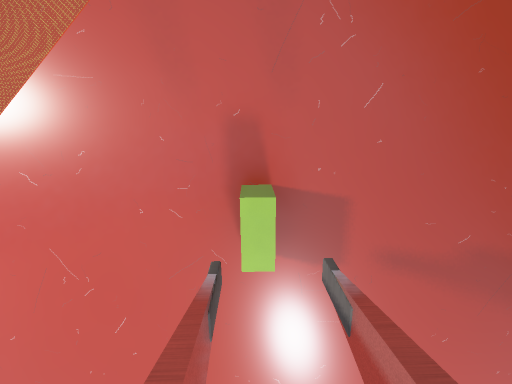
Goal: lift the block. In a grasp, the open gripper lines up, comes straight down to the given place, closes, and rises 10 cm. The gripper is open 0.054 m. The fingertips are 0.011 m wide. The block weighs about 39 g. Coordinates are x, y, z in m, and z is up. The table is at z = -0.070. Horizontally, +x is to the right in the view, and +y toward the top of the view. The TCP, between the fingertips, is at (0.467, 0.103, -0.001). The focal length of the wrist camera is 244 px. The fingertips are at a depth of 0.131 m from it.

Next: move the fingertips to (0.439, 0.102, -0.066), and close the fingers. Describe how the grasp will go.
A finger hits the block on the way in.

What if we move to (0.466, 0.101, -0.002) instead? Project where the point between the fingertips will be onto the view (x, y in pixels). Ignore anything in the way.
(270, 272)

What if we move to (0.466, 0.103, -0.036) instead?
(266, 241)

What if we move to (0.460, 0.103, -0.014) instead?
(259, 258)

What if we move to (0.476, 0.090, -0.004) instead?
(288, 287)
